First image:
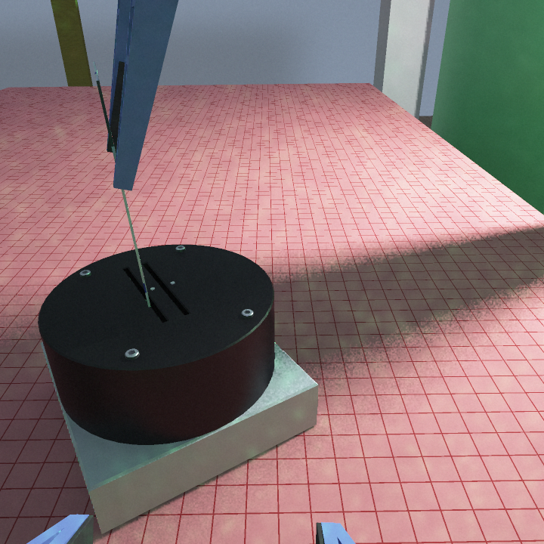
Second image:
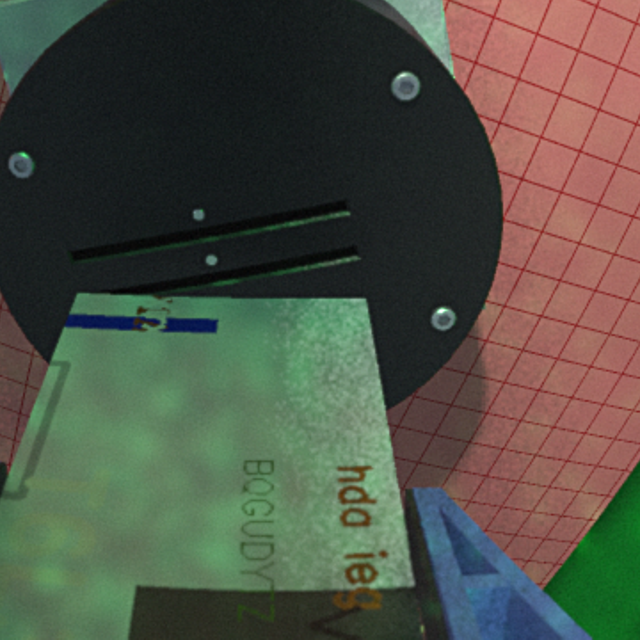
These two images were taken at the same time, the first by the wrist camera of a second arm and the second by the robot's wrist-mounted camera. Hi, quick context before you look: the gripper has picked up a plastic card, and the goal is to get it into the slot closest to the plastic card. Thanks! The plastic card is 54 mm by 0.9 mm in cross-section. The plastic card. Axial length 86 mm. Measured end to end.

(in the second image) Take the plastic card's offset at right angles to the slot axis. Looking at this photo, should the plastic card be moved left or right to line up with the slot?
It should be moved left.
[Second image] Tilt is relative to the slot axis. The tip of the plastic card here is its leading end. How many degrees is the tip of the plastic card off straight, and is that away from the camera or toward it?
3°, toward the camera
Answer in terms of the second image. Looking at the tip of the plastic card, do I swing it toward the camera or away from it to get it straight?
Away
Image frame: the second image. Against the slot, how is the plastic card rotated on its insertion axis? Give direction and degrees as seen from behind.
Clockwise 13°
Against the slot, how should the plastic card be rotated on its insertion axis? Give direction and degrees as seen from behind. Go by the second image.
Anticlockwise 13°
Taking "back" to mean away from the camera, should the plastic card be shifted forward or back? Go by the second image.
back
